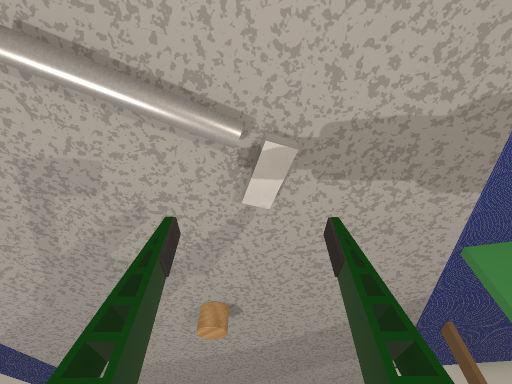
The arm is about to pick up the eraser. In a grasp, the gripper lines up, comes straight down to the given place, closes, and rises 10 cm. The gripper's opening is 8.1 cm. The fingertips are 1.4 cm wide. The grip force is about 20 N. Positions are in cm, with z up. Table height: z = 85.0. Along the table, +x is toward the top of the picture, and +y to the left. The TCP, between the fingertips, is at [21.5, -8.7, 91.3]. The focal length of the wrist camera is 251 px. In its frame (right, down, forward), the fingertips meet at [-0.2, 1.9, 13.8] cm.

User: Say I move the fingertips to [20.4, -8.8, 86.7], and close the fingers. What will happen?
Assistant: The fingers miss it, and close on air.

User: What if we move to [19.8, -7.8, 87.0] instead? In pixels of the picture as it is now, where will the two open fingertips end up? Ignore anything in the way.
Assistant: [184, 195] and [296, 196]

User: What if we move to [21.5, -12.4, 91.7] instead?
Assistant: [244, 230] and [393, 230]

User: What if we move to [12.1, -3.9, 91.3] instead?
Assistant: [140, 305] and [243, 305]

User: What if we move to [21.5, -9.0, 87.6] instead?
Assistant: [195, 183] and [316, 183]
